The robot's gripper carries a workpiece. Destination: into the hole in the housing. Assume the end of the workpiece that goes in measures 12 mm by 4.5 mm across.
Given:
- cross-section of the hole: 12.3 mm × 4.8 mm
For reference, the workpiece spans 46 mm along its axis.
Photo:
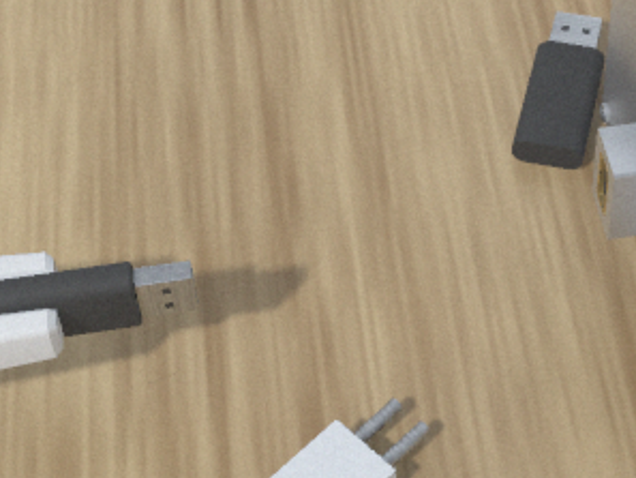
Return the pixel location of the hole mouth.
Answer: (602, 184)

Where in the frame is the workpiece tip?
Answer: (194, 285)

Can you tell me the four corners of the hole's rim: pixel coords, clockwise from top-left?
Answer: (601, 156), (607, 174), (603, 212), (598, 194)

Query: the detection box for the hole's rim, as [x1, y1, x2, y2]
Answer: [598, 156, 607, 212]

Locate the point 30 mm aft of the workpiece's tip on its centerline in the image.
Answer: (48, 306)

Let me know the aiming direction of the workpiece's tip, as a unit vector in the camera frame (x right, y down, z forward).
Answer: [0.99, -0.14, 0.07]

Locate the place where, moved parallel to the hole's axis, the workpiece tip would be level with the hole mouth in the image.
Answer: (603, 225)

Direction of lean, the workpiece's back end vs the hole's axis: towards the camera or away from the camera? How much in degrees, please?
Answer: 0°

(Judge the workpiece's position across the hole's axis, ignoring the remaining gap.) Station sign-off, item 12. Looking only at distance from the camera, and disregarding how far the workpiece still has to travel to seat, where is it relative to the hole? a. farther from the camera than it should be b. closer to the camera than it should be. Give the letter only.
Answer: a

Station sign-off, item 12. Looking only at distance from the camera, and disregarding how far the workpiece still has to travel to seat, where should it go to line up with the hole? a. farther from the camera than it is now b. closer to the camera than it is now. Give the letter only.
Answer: b

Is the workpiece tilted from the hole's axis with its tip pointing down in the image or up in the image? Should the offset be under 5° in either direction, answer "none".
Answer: none

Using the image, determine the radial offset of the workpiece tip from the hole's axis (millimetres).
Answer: 10 mm
